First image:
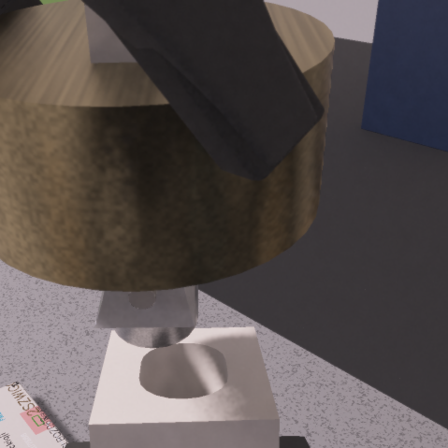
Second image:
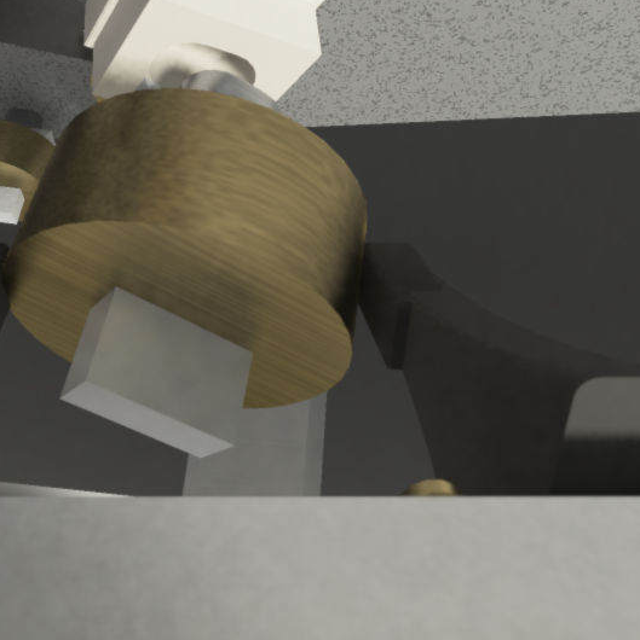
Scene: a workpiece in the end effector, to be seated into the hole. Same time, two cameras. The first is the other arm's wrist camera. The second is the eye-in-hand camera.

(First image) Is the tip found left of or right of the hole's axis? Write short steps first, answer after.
Tip at [156, 310], hole at [183, 368]
Gap along the axis ≈ 9.6 mm
Pushed straight in, it lands at [158, 361]
Its miss has a component of 25.1 px left
Scale that way ≈ 5.83 px/mm
Offset = 25.1 / 5.83 = 4.3 mm
So: left
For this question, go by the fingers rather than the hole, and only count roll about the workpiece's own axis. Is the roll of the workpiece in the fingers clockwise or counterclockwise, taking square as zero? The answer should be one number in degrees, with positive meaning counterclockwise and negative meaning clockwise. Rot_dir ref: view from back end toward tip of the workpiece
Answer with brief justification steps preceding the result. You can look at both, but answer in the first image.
Across its tip, its midline runs from [115, 311] to [196, 309]
Square in the fingers, that would run from [118, 323] to [191, 297]
So it's rolled about 29° clockwise
So: -29
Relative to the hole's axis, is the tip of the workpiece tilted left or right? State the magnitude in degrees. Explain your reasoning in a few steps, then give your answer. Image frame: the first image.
Tip at [156, 310]
30 mm back along its center line: [144, 146]
If it were straight, that would be at [148, 131]
The difference has a component of 3.3 px left
At about 6.68 px/mm, that's 3.3 / 6.68 = 0.5 mm
Its back end leans asin(0.5 / 30) = 1° that way, so its tip points right
So: right, 1 deg
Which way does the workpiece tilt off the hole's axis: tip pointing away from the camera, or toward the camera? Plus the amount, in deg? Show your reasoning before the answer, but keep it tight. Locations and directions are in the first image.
If it were straight, the workpiece would be seen about 68° from end-on
It's seen about 52° from end-on
Its back end leans 68 - 52 = 16° toward the camera, so its tip points away from the camera
So: away, 16 deg
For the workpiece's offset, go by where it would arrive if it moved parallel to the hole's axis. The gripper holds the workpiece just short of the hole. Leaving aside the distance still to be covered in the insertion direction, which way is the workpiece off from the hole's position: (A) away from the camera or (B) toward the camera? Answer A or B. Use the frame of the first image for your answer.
A
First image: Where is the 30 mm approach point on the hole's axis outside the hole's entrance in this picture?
[178, 194]
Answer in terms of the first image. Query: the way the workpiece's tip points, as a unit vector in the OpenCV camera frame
[0.03, 0.83, 0.55]
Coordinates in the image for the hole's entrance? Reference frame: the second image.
[203, 75]
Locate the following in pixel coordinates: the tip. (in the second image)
[231, 107]
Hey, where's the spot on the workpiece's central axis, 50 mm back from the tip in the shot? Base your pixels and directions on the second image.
[164, 357]
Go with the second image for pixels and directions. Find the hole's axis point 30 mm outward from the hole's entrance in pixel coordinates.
[210, 216]
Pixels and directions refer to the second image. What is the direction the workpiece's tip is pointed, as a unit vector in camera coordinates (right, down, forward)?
[0.22, -0.81, 0.55]
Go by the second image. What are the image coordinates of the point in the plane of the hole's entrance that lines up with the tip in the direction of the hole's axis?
[228, 65]
